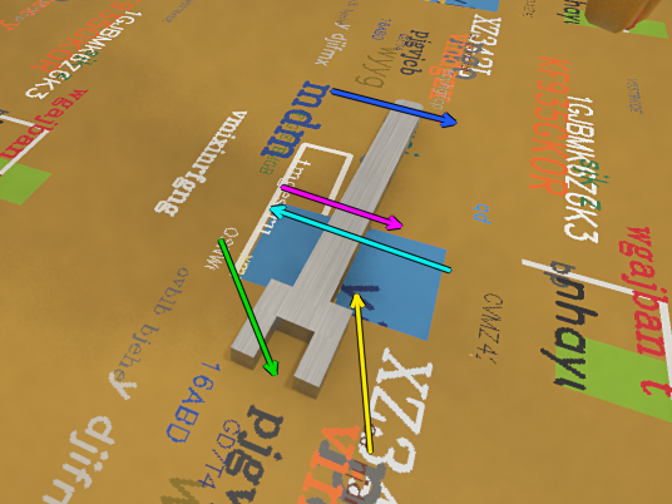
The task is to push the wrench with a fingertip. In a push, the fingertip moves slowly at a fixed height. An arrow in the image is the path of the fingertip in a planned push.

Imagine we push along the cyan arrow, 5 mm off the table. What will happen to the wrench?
It slides, and turns clockwise by about 25° (seen from above).
